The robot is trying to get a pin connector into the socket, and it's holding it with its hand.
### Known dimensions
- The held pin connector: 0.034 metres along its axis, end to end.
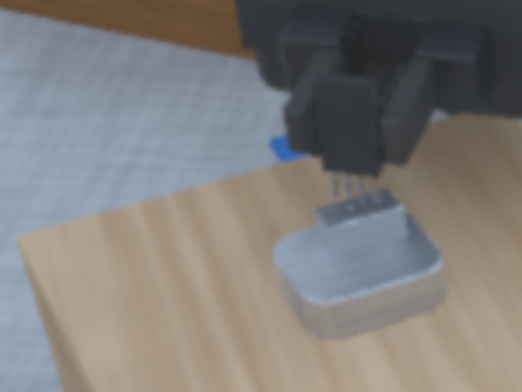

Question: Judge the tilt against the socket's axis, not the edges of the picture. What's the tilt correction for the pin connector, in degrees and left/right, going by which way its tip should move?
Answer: 3° right
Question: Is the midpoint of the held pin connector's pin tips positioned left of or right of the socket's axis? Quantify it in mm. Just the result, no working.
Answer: Left, 0.2 mm
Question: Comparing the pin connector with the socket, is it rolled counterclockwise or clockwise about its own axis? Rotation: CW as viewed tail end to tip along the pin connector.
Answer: Clockwise
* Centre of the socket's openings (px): [358, 207]
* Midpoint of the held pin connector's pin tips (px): [355, 198]
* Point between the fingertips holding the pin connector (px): [343, 139]
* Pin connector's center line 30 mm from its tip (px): [345, 94]
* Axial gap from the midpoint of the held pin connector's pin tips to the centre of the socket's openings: 2.4 mm
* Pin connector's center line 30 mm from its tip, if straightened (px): [340, 96]
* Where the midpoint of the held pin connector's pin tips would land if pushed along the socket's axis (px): [357, 206]
